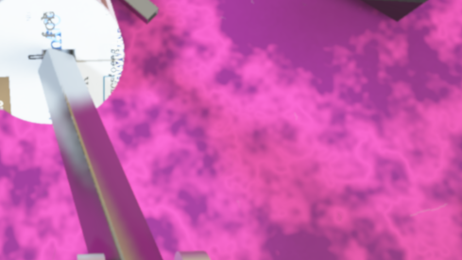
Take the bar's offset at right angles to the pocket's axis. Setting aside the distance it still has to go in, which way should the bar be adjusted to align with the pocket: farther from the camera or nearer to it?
Farther

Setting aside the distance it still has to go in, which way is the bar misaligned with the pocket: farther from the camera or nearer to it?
Nearer

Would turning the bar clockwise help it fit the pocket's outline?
No.

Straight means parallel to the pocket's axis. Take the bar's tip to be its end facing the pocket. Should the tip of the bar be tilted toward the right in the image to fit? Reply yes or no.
yes

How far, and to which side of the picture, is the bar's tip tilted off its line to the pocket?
8° to the left

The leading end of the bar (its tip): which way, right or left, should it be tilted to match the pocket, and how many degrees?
Right, 8°

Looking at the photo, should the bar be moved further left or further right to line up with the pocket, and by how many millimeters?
Further right, 1.2 mm

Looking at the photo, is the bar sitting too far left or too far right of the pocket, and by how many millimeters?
Too far left, 1.2 mm

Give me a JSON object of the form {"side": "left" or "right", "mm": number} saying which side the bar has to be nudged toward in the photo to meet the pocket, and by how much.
{"side": "right", "mm": 1.2}
